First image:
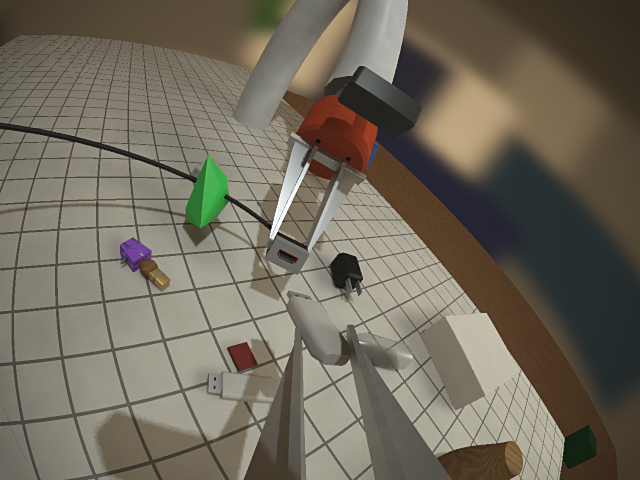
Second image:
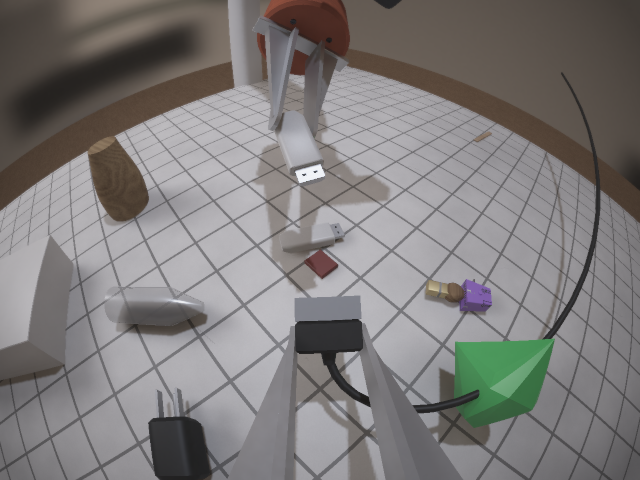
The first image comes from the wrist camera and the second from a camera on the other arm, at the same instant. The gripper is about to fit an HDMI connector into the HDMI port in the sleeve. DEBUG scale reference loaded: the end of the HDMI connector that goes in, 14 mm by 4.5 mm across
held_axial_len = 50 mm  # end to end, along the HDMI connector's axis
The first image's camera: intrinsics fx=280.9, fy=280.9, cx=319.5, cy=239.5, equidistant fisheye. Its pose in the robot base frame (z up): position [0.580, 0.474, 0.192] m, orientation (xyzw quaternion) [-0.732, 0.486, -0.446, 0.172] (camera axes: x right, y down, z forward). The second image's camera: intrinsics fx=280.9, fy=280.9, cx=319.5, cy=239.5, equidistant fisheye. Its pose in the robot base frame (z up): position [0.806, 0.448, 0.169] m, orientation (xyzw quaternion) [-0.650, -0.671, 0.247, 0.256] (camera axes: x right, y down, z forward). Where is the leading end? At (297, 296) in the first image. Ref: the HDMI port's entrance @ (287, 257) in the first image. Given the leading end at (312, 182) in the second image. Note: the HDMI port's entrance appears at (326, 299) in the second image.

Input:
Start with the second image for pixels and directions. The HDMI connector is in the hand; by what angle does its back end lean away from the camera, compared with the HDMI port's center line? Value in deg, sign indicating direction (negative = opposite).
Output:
-1
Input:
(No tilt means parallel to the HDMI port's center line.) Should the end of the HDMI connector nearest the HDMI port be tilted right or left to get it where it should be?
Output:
left
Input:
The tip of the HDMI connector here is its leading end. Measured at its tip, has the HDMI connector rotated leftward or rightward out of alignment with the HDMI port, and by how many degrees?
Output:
Rightward, 18°
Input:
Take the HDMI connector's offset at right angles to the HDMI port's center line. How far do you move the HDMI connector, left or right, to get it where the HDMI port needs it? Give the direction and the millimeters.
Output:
4.8 mm right
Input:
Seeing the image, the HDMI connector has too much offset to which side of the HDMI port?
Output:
The left
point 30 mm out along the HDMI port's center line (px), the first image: (287, 272)
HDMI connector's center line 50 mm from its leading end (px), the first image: (336, 359)
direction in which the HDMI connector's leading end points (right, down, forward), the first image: [-0.39, -0.39, 0.84]
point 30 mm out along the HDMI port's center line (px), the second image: (324, 237)
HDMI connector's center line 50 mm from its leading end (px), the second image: (285, 116)
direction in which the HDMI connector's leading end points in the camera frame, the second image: [0.34, 0.90, -0.28]
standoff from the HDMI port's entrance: 60.4 mm
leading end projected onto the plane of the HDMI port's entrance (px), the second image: (316, 299)
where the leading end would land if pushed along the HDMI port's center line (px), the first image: (293, 259)
